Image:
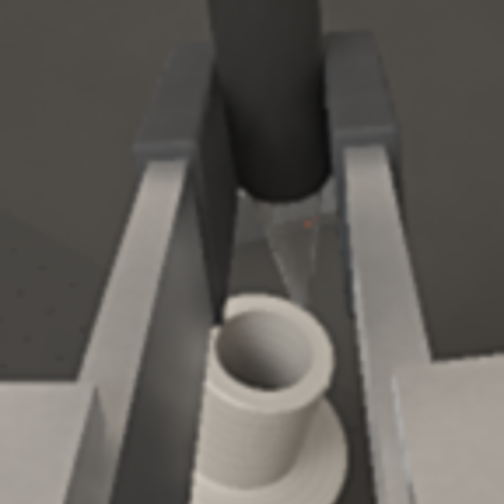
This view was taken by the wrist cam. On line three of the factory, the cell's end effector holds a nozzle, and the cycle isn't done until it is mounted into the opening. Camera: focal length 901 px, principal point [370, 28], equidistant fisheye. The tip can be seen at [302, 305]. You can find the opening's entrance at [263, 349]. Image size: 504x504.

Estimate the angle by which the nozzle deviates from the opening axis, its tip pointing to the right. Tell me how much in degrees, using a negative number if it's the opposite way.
15
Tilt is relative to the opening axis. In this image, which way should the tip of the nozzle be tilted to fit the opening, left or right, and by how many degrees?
Left, 15 degrees
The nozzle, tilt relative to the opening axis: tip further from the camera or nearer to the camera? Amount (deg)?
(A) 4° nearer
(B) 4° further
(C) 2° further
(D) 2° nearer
B
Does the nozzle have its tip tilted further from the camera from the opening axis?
yes
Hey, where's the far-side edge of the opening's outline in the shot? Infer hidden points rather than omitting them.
[275, 312]
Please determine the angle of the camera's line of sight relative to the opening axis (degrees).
36
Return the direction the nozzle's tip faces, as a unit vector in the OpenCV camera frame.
[0.03, 0.82, 0.58]
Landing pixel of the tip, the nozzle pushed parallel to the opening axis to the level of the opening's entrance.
[287, 351]
